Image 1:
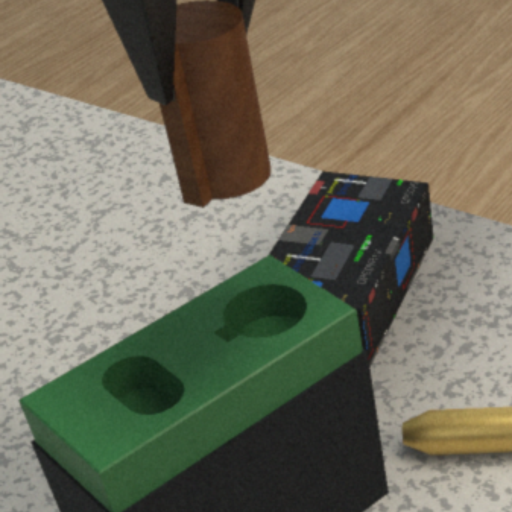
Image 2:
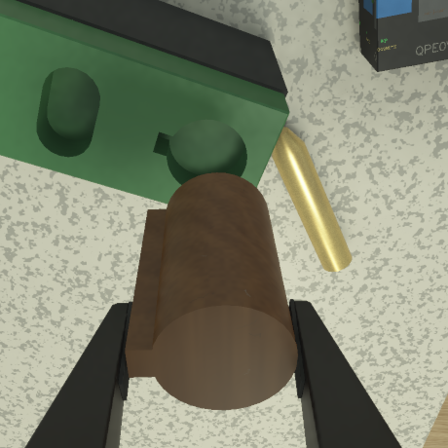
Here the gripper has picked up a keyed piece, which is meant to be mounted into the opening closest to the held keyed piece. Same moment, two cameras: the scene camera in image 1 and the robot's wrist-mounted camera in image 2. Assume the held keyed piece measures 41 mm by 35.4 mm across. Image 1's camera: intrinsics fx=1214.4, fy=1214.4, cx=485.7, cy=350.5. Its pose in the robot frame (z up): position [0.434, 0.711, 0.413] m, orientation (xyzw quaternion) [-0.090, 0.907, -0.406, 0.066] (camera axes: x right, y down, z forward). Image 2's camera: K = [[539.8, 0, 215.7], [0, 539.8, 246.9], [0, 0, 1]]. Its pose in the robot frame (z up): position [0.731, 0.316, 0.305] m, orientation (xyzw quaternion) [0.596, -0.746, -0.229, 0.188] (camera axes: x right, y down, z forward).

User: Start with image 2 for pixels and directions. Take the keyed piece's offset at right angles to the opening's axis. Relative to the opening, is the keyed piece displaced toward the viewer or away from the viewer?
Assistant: Toward the viewer
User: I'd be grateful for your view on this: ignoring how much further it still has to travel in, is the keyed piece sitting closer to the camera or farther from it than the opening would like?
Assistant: closer
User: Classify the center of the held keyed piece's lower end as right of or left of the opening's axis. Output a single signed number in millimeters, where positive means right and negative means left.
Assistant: 3.9
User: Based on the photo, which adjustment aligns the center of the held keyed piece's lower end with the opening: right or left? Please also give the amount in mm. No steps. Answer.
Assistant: left, 3.9 mm
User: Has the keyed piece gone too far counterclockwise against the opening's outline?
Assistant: Yes
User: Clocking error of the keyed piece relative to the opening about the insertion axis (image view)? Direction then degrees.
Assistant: CCW 20 deg
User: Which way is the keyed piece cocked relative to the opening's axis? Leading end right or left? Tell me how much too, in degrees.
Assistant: left, 1 degree
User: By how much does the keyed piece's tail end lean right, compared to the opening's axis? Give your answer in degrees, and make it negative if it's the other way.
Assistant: 1
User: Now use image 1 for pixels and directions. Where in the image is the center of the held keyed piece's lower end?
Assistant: (227, 175)
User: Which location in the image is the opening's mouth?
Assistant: (265, 310)
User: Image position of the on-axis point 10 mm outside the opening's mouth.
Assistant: (261, 292)
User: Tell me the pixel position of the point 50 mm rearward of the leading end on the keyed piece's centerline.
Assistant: (202, 60)
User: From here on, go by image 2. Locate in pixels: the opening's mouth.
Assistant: (207, 158)
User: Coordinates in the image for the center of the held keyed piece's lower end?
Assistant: (217, 219)
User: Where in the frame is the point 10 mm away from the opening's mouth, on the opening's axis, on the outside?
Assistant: (206, 168)
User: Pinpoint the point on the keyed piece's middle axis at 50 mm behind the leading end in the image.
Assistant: (222, 317)
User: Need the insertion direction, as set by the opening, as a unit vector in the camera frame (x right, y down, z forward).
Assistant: [-0.01, -0.57, 0.82]
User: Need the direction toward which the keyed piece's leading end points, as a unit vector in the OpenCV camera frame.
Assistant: [-0.02, -0.56, 0.83]
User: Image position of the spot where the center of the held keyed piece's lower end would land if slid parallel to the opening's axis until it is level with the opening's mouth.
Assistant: (215, 142)
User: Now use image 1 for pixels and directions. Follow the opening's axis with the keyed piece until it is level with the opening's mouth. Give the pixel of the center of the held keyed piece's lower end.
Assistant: (255, 300)
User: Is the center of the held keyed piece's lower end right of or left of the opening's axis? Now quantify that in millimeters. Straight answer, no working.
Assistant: left, 3.2 mm
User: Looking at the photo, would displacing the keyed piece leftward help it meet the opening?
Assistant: No
